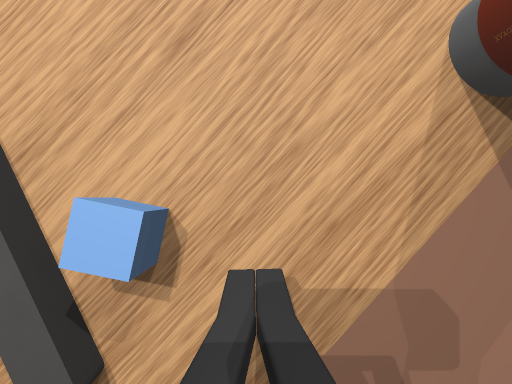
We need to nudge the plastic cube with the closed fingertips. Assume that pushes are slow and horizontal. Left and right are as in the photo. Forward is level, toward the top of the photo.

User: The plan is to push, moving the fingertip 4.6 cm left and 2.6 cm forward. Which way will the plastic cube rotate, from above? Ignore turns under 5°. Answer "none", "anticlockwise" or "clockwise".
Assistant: anticlockwise
